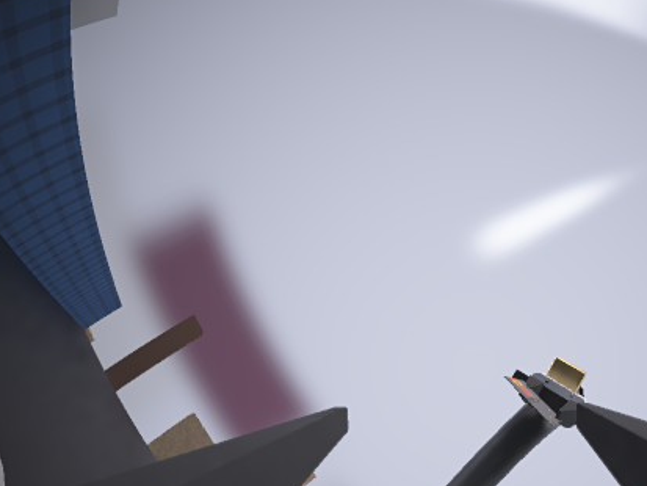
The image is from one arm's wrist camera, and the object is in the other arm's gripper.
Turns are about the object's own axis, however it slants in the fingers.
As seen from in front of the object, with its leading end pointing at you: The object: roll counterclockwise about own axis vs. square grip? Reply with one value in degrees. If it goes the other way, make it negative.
-14
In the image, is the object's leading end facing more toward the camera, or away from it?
toward
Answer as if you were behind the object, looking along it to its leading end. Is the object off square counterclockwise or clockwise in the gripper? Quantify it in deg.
14° counterclockwise
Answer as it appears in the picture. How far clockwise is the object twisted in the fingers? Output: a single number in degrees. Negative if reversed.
14
